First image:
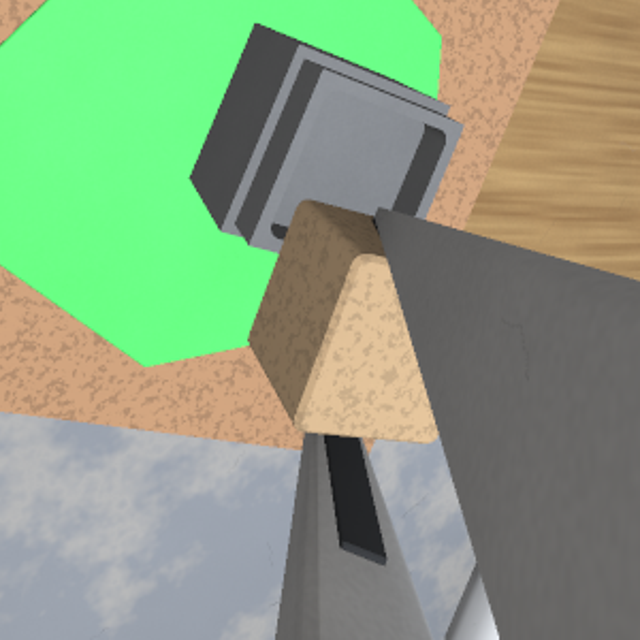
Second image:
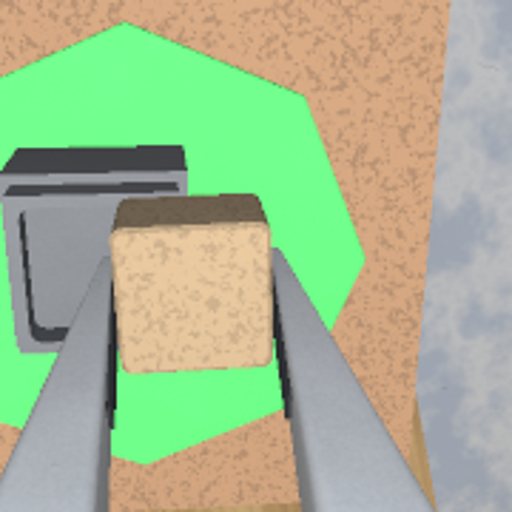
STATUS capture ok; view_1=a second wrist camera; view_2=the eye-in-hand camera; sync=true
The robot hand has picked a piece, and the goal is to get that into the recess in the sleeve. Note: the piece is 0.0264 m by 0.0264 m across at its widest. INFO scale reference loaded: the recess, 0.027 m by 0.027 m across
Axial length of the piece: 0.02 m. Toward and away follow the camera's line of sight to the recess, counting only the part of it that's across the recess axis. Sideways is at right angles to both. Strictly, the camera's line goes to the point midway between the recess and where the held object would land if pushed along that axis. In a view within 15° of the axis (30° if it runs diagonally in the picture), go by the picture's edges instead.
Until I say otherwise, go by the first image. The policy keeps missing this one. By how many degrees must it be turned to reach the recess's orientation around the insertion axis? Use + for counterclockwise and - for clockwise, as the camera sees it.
-2°
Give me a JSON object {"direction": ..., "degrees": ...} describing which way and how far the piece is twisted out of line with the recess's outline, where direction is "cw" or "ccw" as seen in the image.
{"direction": "ccw", "degrees": 2}
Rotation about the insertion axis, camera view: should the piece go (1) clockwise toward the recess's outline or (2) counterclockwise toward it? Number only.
1
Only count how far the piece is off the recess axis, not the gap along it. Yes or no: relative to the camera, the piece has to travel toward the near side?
Yes
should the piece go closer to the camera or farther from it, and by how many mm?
closer to the camera, 9.5 mm
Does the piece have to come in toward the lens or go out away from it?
in
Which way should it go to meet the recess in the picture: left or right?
Right
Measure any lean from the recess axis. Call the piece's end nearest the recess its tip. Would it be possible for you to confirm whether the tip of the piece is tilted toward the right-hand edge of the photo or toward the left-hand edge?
It is tilted toward the left-hand edge.
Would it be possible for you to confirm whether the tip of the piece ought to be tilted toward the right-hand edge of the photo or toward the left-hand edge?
It ought to be tilted toward the right-hand edge.
